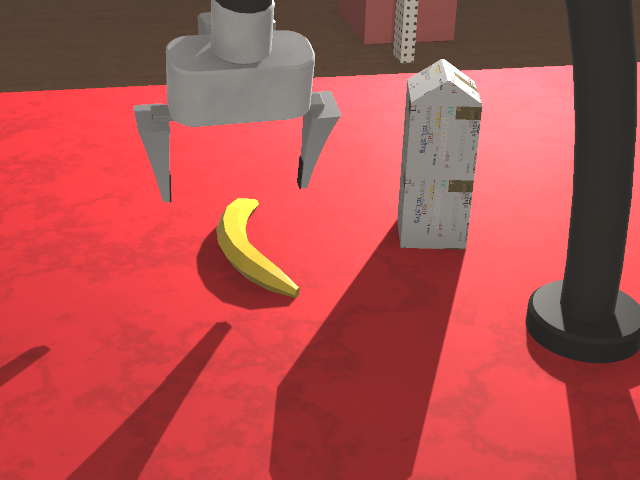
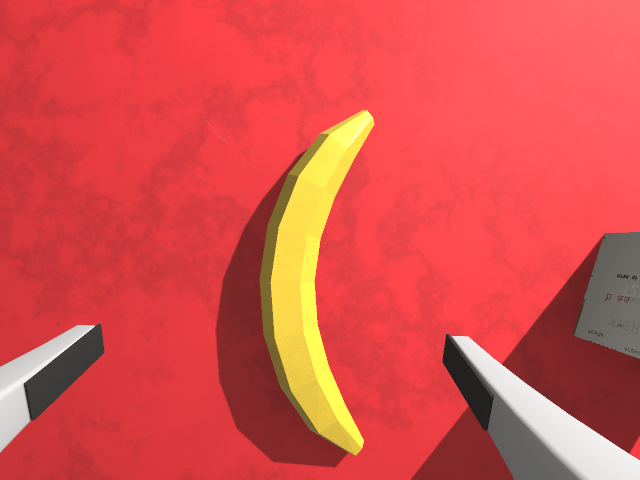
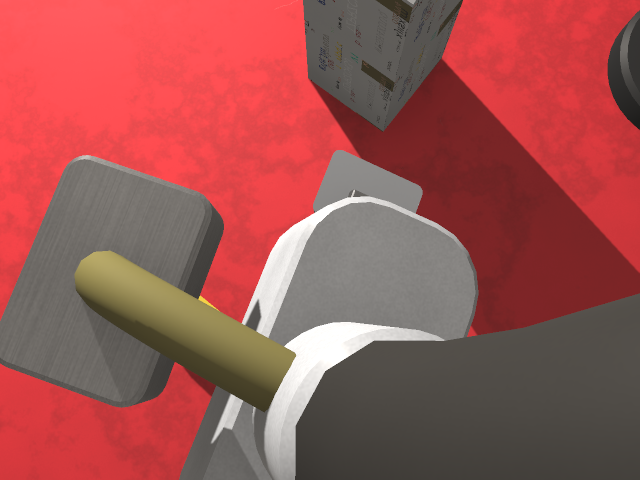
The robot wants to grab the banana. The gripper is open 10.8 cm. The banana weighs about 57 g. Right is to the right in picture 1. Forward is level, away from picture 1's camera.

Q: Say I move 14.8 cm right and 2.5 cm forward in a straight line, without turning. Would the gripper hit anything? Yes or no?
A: Yes
